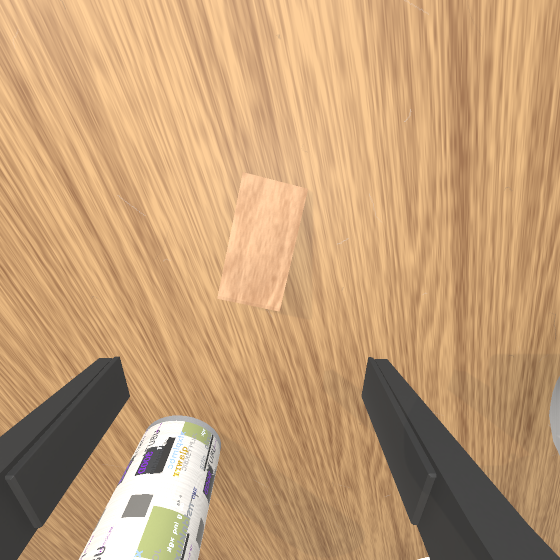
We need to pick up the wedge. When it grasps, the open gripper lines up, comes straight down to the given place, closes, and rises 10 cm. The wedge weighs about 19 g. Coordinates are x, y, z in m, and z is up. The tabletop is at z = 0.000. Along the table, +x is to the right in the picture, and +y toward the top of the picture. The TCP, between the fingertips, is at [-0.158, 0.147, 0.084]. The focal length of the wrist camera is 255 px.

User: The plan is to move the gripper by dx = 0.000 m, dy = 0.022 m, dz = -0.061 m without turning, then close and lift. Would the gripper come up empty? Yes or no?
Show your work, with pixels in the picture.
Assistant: Open fingertips: [178, 262] and [333, 264]
Their height above the table: 0.024 m
Way in: clear.
Between the pads: nothing. They close 0.006 m short of it.
Answer: Yes

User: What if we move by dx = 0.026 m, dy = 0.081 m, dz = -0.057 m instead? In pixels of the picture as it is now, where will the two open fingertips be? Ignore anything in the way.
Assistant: [215, 137] and [402, 141]

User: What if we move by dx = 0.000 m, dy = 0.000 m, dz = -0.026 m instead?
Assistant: [158, 334] and [345, 335]

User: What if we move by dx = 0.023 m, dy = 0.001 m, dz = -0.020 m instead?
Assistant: [207, 339] and [402, 340]

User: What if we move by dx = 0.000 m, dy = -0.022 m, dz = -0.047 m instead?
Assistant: [182, 346] and [332, 347]

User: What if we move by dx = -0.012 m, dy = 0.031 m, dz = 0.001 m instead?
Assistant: [58, 295] and [337, 298]

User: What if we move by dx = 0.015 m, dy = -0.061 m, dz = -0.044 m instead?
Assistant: [215, 403] and [353, 403]

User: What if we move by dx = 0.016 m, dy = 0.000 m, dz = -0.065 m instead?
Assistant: [214, 296] and [355, 297]
